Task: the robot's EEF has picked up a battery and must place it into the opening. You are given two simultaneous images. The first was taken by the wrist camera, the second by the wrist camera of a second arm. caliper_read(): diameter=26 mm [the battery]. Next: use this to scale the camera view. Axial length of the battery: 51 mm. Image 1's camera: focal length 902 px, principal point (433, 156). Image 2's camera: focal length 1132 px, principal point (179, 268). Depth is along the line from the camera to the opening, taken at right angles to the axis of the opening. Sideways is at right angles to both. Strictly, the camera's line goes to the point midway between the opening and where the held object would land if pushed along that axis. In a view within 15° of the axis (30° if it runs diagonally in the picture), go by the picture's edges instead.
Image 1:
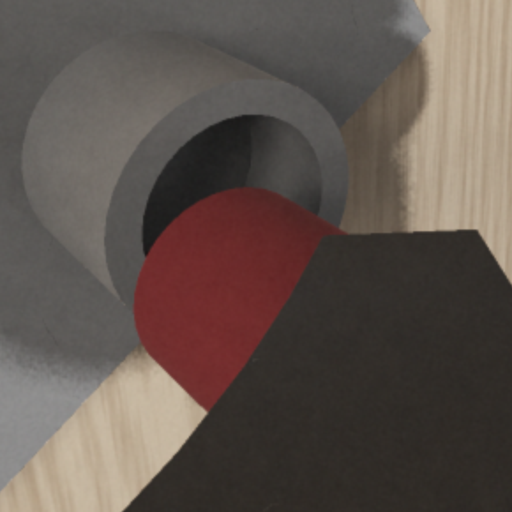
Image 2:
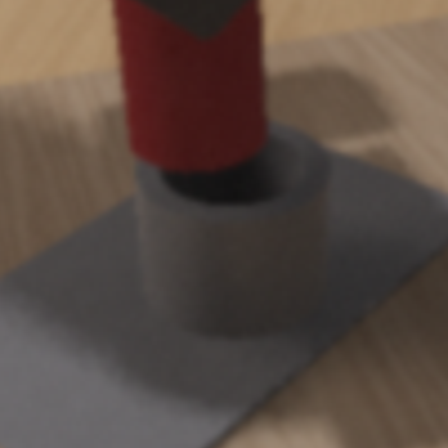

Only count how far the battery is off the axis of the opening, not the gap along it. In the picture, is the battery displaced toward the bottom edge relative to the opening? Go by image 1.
Yes
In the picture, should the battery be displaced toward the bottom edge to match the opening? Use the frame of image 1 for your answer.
No
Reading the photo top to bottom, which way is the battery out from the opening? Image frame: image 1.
Toward the bottom
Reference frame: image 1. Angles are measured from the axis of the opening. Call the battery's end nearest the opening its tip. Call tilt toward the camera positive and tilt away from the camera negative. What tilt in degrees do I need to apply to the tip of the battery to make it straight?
+3.1°
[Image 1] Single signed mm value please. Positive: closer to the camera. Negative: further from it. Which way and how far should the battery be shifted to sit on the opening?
-2.0
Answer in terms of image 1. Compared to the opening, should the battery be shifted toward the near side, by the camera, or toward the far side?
Toward the far side, 2.0 mm.
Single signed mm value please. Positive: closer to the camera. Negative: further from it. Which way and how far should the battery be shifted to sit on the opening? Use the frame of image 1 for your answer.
-2.0
